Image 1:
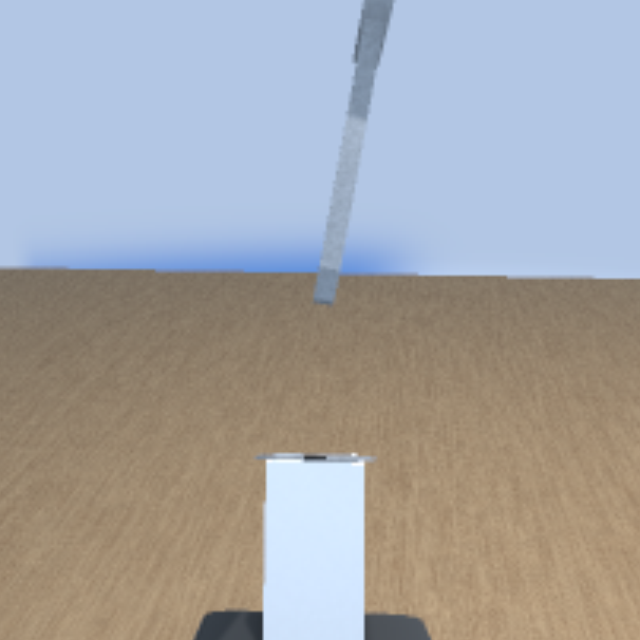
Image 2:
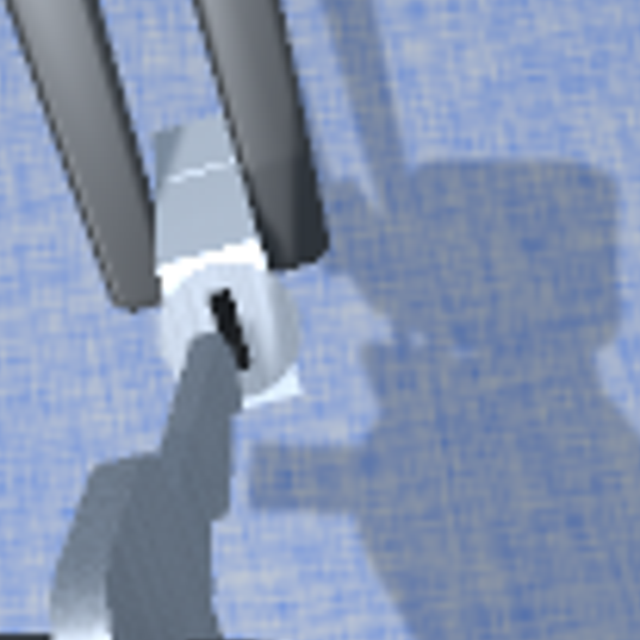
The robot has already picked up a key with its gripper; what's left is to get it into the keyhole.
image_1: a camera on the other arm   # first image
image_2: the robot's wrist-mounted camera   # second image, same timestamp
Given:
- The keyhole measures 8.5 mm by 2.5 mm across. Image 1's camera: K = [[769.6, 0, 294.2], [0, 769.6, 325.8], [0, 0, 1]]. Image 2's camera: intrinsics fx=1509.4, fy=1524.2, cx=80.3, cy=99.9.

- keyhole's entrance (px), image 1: (315, 458)
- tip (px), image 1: (323, 302)
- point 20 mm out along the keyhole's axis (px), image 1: (317, 286)
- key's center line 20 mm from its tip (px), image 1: (353, 135)
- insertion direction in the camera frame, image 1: [-0.02, 0.99, -0.11]
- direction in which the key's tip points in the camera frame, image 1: [-0.18, 0.97, -0.13]
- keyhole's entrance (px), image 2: (229, 330)
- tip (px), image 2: (222, 363)
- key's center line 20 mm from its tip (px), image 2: (195, 477)
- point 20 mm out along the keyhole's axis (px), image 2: (242, 409)
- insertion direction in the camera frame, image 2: [0.04, -0.19, 0.98]
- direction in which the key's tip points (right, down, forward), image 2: [0.19, -0.26, 0.95]
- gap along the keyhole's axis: 0.018 m
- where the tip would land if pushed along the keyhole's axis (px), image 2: (213, 298)
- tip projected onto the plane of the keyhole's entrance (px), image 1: (321, 460)

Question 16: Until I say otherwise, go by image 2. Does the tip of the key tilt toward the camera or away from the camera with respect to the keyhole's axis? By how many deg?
3 deg toward

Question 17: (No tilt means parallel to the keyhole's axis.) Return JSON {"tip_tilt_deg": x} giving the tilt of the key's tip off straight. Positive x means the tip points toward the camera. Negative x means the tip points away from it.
{"tip_tilt_deg": 3}

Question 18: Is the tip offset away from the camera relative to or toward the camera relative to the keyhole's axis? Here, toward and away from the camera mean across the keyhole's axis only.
toward

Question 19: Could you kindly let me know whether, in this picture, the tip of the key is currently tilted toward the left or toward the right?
The tip is tilted toward the right.

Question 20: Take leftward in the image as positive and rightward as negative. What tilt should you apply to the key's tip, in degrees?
9°

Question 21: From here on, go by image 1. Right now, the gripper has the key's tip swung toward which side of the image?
Left

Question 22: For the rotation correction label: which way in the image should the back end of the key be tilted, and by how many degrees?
Left, 9°
